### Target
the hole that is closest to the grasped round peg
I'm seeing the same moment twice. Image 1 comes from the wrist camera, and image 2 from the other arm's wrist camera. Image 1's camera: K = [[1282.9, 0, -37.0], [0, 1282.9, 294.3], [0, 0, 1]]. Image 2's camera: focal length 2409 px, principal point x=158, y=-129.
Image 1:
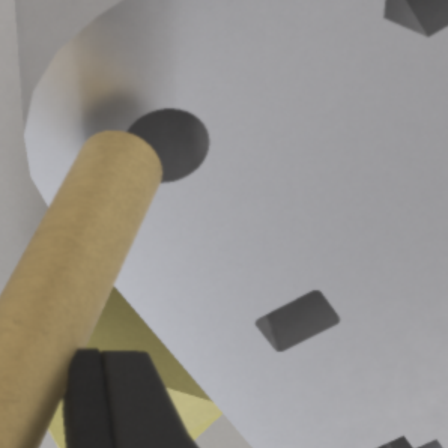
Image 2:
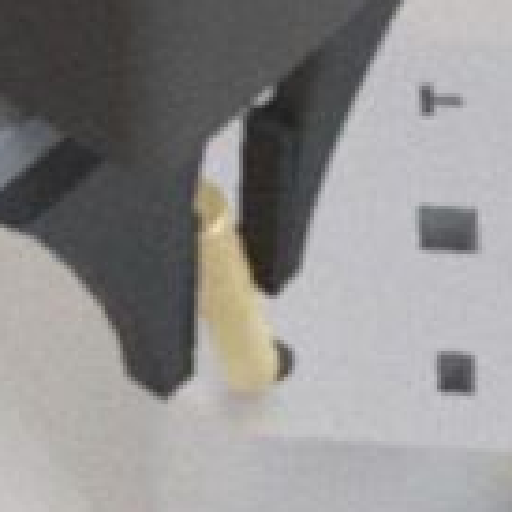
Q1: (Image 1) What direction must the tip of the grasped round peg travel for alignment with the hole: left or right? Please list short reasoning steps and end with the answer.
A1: Tip at x=120, y=165, hole at x=165, y=146
Gap along the axis ≈ 2.5 mm
Pushed straight in, it lands at x=117, y=147
Its miss has a component of 46.9 px left
Scale that way ≈ 13.23 px/mm
Offset = 46.9 / 13.23 = 3.5 mm
Answer: right

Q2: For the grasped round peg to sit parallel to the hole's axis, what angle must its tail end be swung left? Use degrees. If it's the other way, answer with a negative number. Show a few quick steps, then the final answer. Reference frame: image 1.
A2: Tip at x=120, y=165
20 mm back along its center line: x=34, y=336
If it were straight, that would be at x=151, y=339
The difference has a component of 114.6 px left
At about 15.77 px/mm, that's 114.6 / 15.77 = 7.3 mm
Its tail end leans asin(7.3 / 20) = 21° that way, so its tip points right
Answer: -21
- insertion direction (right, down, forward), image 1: [0.00, -0.63, 0.78]
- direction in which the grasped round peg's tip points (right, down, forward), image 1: [0.36, -0.62, 0.69]
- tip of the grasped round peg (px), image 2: x=249, y=366
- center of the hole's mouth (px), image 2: x=267, y=360
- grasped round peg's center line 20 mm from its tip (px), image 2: x=227, y=301
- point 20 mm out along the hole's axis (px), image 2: x=280, y=245
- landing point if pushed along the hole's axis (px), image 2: x=248, y=379

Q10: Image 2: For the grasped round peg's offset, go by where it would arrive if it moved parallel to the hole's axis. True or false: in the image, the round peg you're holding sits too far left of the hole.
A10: True

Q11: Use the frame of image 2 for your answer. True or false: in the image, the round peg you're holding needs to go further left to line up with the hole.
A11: False

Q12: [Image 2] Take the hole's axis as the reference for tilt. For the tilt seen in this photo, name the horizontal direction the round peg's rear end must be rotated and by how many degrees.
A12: Right, 9°
